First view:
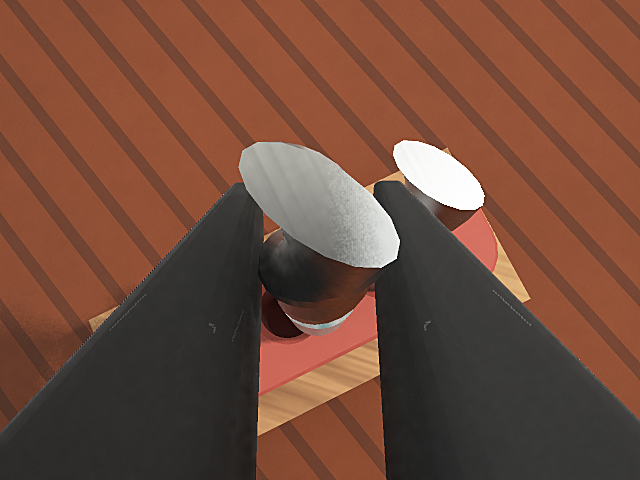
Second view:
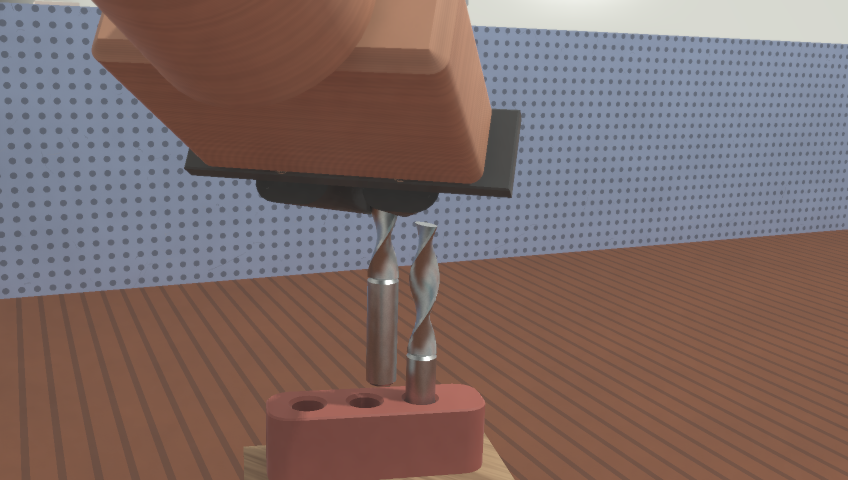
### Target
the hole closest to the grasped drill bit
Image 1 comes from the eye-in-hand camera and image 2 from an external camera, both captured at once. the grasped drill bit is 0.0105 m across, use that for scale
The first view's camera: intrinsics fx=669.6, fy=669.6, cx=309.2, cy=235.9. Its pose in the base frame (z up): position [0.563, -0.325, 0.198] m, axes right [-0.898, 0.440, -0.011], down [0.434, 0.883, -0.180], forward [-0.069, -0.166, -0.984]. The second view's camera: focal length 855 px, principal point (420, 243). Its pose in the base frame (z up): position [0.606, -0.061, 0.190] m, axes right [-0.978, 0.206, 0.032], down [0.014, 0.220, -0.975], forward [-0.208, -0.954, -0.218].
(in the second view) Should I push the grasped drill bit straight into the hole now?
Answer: Not yet. Move the grasped drill bit 5.4 mm left and 1.8 mm away from the camera. Then slide it straight in.

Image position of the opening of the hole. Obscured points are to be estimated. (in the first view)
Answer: (287, 308)

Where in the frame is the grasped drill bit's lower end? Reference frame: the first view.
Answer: (317, 306)

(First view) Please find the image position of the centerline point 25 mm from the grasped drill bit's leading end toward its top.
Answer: (317, 293)

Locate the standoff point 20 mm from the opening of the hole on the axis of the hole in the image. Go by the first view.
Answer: (281, 299)

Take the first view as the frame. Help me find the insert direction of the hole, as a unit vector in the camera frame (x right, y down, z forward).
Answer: [0.01, 0.18, 0.98]

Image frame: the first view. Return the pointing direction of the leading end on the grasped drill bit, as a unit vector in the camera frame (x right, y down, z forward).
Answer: [0.01, 0.17, 0.99]

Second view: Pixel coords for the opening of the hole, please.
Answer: (364, 400)

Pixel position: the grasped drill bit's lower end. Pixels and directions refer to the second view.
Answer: (381, 381)

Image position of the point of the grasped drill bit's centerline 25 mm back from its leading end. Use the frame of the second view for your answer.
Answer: (382, 312)

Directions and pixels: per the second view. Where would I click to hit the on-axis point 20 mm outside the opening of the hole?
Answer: (365, 345)

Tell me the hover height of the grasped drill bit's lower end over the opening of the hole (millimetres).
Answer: 7.6

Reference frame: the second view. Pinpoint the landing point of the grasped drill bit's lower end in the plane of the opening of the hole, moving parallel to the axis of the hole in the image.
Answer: (380, 402)

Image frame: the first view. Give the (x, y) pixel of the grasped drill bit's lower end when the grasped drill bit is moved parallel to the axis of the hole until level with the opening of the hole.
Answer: (317, 309)
